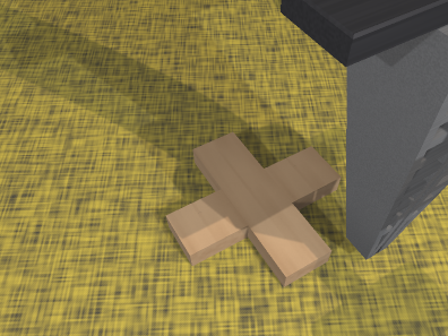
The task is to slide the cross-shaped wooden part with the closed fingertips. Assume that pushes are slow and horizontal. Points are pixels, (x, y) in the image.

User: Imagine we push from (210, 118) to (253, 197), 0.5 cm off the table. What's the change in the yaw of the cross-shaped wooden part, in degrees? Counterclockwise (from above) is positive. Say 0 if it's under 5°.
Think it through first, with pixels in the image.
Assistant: In the image, it goes mostly down.
The center of mass is at (256, 202).
The push's line passes through the center of mass.
Pushing down, through the center of mass, slides it with almost no turn.
Answer: 0
